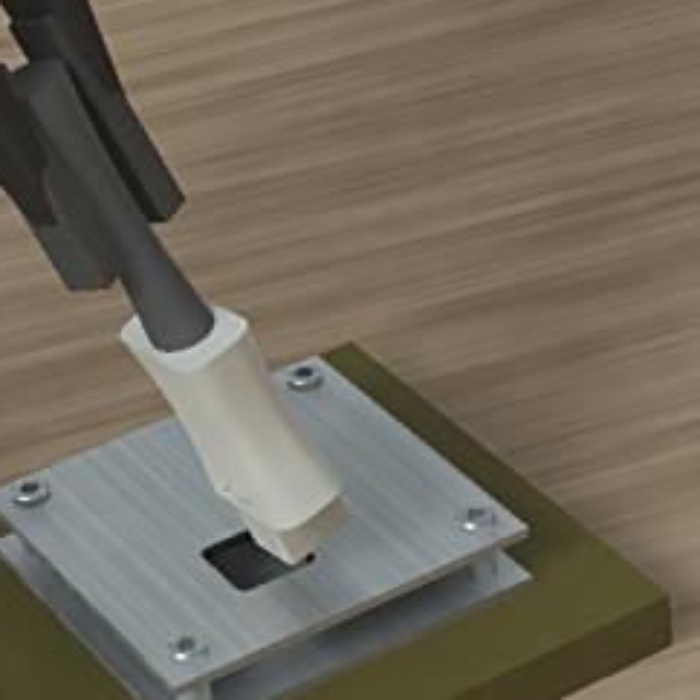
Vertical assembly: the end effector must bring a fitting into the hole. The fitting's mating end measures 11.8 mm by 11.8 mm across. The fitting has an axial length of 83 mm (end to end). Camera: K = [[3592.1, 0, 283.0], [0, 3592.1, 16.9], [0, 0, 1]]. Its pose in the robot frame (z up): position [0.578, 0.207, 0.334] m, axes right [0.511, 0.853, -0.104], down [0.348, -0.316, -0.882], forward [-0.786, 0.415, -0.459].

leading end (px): (305, 532)
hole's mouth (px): (257, 555)
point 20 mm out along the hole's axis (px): (242, 443)
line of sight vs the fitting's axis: 62°
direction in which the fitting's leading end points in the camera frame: [0.46, 0.81, 0.36]
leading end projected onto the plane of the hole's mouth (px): (309, 563)

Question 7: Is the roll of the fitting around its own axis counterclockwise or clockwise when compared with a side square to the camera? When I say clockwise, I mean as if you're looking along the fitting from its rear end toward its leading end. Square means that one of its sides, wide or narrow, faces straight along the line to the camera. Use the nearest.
counterclockwise

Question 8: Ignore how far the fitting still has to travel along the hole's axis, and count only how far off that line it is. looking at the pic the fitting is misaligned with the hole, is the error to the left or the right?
to the right

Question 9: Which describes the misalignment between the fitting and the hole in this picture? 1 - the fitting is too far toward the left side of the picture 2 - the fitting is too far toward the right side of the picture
2

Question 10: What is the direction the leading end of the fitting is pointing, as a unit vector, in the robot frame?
[0.24, 0.29, -0.93]

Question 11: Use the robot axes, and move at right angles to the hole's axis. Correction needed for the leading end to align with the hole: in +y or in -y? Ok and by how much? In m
-y, 0.005 m

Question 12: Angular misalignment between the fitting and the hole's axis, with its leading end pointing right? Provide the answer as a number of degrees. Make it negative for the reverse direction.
21

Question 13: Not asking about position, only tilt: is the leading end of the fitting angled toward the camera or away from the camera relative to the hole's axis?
toward

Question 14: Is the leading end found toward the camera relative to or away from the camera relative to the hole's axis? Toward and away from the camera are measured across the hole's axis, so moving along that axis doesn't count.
toward

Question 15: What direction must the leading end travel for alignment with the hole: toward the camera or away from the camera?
away

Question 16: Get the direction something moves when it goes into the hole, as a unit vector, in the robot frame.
[0.00, 0.00, -1.00]

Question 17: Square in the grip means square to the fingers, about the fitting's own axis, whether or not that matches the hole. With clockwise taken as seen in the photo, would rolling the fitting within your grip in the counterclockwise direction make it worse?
No

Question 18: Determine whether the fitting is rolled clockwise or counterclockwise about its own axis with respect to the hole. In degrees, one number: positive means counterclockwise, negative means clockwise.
0
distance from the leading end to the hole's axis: 0.008 m
